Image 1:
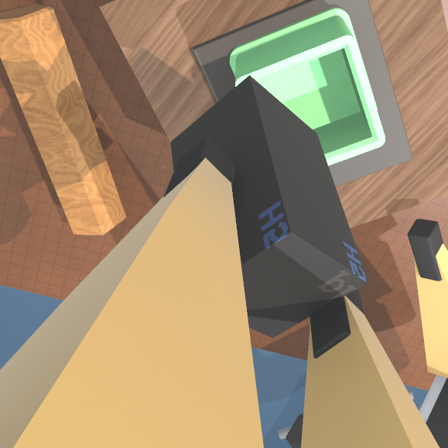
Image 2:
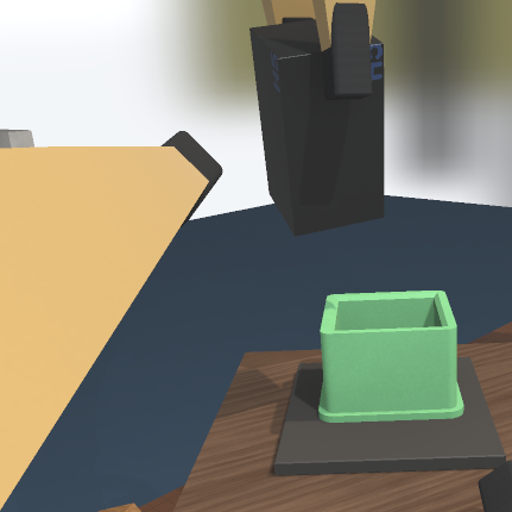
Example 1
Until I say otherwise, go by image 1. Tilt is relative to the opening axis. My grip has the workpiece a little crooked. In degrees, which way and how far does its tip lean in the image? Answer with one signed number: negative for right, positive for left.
5.3°
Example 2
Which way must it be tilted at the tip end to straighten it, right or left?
right
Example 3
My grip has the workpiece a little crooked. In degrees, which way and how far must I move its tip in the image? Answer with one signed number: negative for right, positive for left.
-5.3°
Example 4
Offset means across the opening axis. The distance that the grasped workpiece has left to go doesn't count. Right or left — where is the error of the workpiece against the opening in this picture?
Left
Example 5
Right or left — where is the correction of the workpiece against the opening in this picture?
Right
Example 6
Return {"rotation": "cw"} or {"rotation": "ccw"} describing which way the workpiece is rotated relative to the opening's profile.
{"rotation": "ccw"}
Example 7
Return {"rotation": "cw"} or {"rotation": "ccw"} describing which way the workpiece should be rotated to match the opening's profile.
{"rotation": "cw"}
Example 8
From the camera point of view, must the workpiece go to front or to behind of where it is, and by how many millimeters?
To behind, 8.6 mm
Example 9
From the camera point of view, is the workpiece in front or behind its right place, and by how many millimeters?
In front, 8.6 mm
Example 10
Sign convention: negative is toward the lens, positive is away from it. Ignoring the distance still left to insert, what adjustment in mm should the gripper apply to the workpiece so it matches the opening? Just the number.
8.6
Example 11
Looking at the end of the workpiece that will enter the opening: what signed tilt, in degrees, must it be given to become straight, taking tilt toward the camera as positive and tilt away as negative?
-18.5°
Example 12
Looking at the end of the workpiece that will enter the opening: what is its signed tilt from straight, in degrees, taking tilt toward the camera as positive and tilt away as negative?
18.5°
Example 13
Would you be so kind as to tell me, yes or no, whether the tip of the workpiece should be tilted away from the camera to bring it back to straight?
Yes
